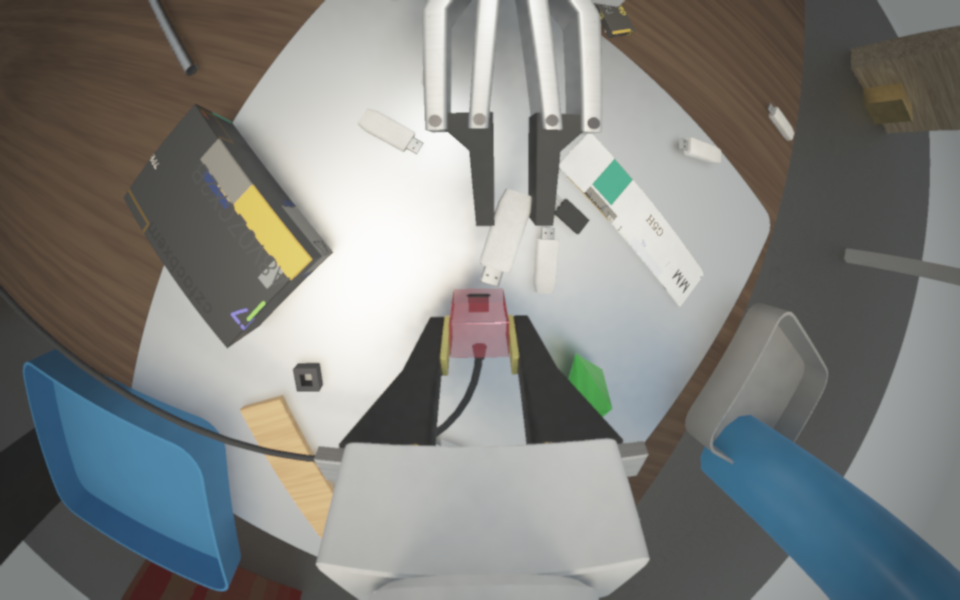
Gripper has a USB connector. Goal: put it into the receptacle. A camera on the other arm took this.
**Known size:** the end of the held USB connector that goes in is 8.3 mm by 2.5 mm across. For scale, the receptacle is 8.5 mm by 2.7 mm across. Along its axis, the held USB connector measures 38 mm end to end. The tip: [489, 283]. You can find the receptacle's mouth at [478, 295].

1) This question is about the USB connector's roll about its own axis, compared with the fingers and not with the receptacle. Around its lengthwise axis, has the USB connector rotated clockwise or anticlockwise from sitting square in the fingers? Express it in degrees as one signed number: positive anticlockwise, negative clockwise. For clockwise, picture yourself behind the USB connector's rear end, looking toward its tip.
+1
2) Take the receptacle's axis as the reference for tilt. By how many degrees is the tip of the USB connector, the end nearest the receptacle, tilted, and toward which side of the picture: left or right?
18° to the left
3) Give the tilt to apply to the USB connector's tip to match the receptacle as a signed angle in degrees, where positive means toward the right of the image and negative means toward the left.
+18°
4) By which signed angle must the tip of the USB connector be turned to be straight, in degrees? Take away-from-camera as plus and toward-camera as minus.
+9°
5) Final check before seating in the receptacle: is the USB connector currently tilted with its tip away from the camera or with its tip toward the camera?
It is tilted with its tip 9° toward the camera.
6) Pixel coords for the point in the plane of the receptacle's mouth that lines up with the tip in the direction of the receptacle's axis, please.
[489, 295]
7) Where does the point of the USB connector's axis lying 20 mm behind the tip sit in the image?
[504, 236]
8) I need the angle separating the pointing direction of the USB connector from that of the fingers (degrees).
20 degrees
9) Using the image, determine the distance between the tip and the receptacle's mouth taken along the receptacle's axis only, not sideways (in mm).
4.9 mm
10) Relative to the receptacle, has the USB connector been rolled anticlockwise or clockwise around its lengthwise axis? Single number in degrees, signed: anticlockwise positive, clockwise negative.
0
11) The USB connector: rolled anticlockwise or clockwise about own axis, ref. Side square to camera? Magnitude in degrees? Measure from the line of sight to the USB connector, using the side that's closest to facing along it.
Anticlockwise, 7 degrees
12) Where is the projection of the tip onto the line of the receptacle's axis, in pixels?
[478, 284]
